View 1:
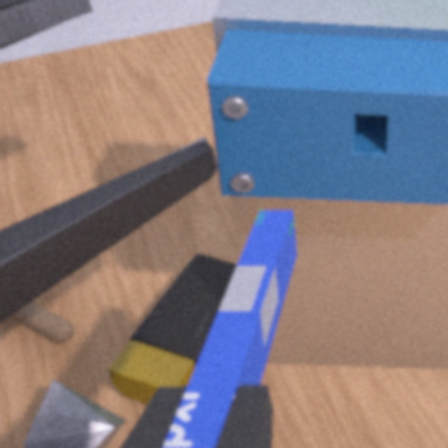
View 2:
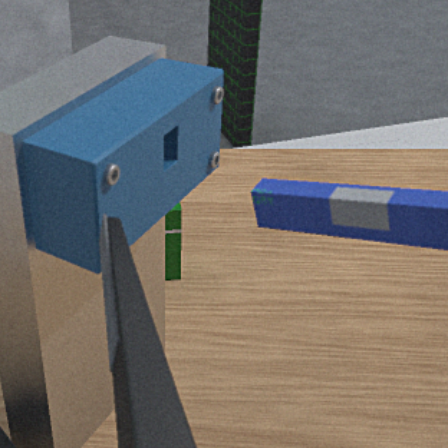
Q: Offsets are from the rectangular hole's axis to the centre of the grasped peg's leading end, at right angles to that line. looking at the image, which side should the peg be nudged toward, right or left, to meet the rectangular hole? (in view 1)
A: right
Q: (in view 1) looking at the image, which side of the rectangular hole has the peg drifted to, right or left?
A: left
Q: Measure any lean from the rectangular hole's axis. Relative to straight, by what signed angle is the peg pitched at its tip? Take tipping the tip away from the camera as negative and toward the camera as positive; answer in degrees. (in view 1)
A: -13°
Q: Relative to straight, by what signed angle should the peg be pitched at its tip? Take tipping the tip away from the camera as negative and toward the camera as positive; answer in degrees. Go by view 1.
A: +13°
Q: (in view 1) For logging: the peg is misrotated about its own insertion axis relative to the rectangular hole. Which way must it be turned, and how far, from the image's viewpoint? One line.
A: clockwise 4 degrees
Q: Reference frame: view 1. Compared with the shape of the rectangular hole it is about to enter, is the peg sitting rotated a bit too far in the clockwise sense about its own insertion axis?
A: No
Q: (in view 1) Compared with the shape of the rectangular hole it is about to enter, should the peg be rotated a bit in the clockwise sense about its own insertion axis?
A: Yes
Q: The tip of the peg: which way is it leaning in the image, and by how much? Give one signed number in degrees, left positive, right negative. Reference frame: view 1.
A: -3°
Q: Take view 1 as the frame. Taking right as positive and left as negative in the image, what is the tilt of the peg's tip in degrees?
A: 3°
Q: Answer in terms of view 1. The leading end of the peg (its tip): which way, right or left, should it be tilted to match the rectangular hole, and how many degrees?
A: Left, 3°
